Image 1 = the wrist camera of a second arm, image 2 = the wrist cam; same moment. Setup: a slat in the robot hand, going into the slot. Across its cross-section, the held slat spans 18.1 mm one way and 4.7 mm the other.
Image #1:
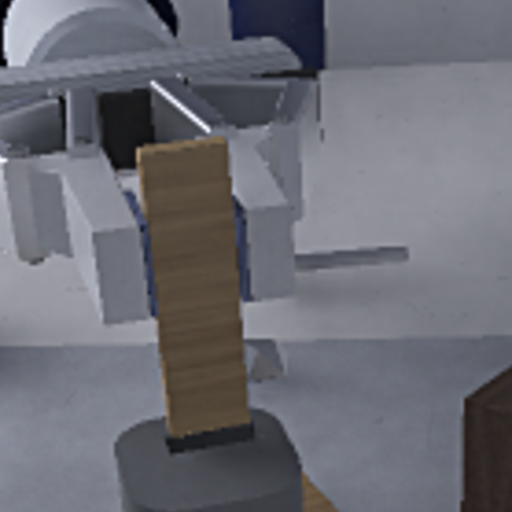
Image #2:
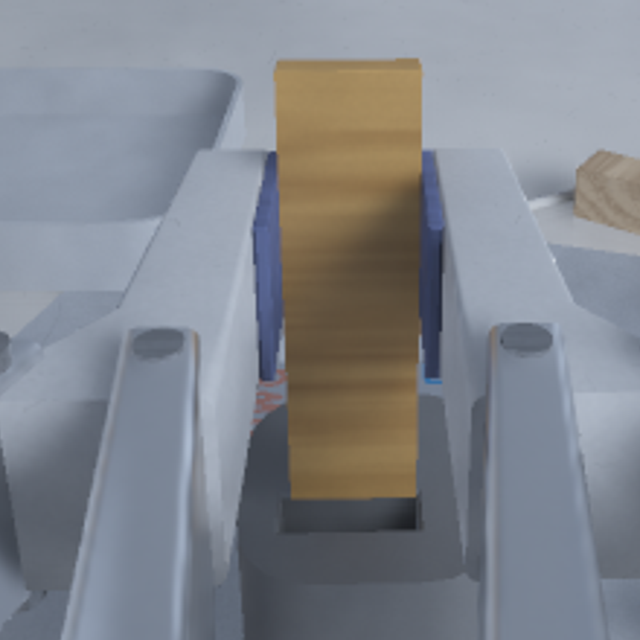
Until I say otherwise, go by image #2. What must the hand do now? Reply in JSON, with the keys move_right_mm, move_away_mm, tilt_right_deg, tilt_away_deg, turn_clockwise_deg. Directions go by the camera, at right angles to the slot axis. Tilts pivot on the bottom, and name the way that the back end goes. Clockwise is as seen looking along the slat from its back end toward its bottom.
{"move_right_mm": -0.8, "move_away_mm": -0.6, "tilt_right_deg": 0, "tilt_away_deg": 0, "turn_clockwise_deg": 0}
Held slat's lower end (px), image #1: (209, 425)
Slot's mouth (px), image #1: (213, 437)
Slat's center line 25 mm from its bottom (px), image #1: (199, 326)
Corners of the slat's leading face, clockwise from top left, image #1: (167, 427), (245, 413), (250, 423), (171, 437)
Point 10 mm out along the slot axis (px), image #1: (209, 399)
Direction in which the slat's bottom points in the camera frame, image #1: [0.05, 0.86, 0.51]
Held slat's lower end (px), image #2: (353, 487)
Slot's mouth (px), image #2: (349, 511)
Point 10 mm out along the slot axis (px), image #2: (347, 456)
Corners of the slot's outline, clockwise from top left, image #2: (281, 495), (416, 492), (419, 527), (278, 530)
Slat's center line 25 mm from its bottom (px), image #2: (352, 343)
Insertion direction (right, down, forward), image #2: [0.00, 0.94, 0.35]
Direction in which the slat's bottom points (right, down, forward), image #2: [0.00, 0.94, 0.35]
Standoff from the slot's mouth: 3.7 mm
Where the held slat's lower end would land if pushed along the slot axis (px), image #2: (354, 507)
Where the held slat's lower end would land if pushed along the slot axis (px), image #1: (210, 439)
